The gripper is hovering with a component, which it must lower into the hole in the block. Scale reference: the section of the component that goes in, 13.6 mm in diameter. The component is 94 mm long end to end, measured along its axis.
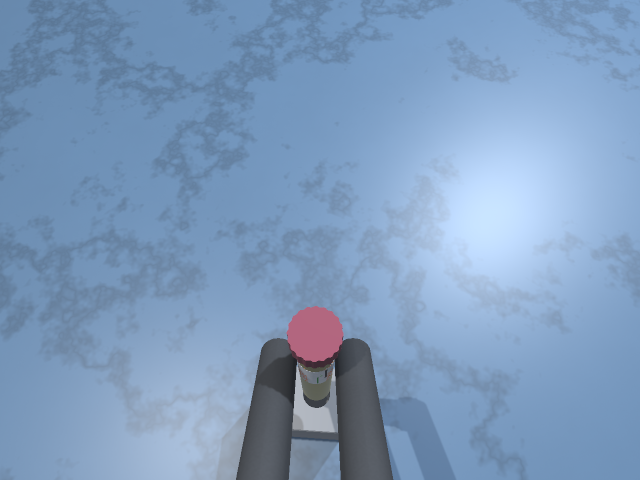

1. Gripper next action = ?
It's lined up and straight, so slide it straight in.

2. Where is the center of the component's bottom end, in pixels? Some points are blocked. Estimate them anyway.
[316, 385]

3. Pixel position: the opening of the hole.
[316, 393]

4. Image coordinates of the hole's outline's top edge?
[316, 379]

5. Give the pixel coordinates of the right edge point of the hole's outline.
[330, 393]

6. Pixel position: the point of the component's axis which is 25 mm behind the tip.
[316, 376]

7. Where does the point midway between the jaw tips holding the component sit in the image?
[315, 353]

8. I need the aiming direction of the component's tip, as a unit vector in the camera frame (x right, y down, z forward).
[0.00, 0.45, 0.90]

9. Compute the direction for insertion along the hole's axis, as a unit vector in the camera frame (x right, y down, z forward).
[0.00, 0.45, 0.90]

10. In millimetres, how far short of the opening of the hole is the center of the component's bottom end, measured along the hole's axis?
Unclear from nearly end-on: probably 0 to 27 mm. A look from the side would settle it.

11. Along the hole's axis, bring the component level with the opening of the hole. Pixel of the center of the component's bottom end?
[316, 393]

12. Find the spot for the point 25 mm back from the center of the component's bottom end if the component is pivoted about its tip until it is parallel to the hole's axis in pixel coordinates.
[316, 376]
